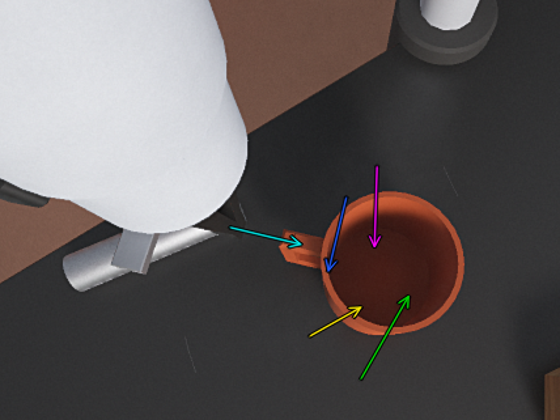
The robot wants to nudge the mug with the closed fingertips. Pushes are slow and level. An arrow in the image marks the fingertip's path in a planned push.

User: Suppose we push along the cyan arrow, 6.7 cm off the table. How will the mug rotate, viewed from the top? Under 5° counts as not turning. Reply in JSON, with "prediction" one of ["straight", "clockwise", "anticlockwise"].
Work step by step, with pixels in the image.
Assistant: The push goes from [230, 227] to [300, 244].
In the image, it goes mostly right.
The center of mass is at [375, 270]. Projected to the push's height, it's at [379, 263].
The push's line passes through the center of mass.
Pushing right, through the center of mass, slides it with almost no turn.
Answer: {"prediction": "straight"}
